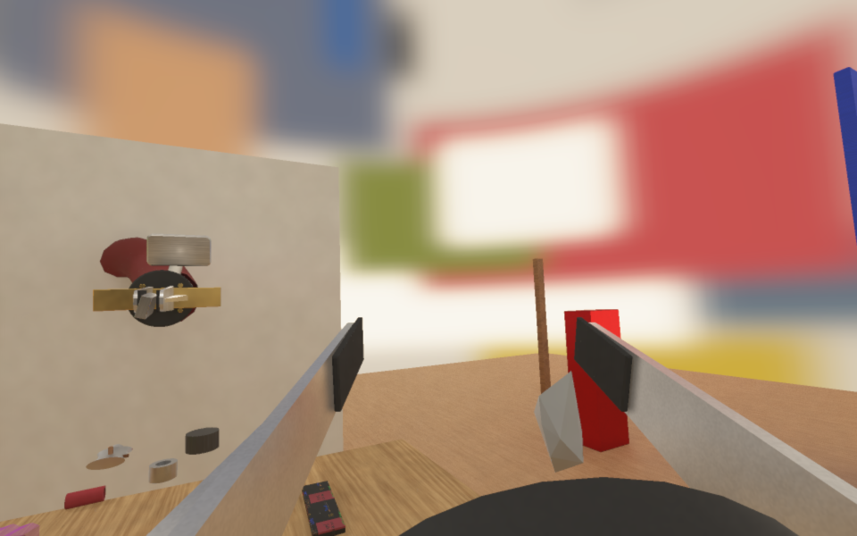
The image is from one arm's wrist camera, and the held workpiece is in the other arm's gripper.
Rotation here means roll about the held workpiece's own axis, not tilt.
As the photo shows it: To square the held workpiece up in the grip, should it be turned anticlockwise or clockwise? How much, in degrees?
anticlockwise, 16 degrees
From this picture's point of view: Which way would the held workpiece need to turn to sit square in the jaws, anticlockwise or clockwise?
anticlockwise
